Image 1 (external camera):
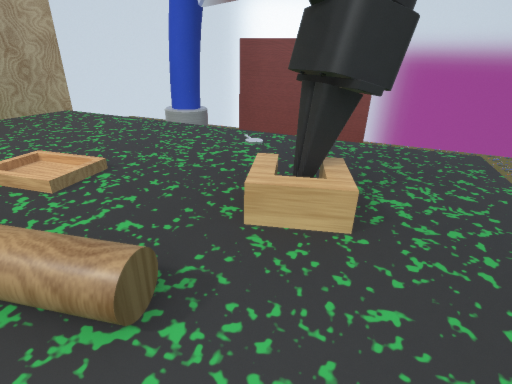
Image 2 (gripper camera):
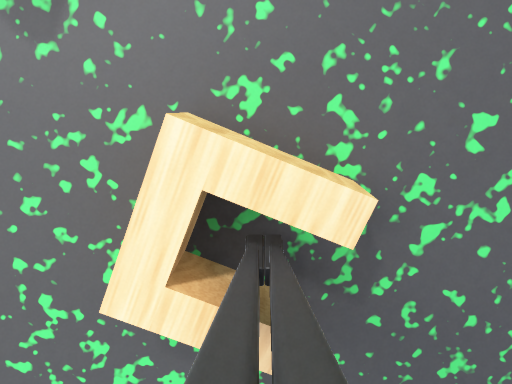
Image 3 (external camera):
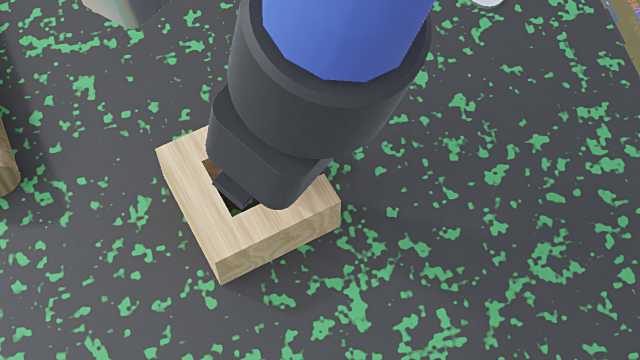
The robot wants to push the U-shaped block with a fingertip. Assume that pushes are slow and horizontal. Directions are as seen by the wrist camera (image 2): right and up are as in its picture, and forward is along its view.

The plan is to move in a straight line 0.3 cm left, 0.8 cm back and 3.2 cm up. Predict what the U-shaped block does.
It slides, and turns counterclockwise by about 15° (seen from above).

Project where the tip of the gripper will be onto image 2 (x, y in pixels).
(257, 168)

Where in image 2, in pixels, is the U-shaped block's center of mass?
(222, 236)

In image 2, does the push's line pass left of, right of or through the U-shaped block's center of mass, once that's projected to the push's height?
Right of it
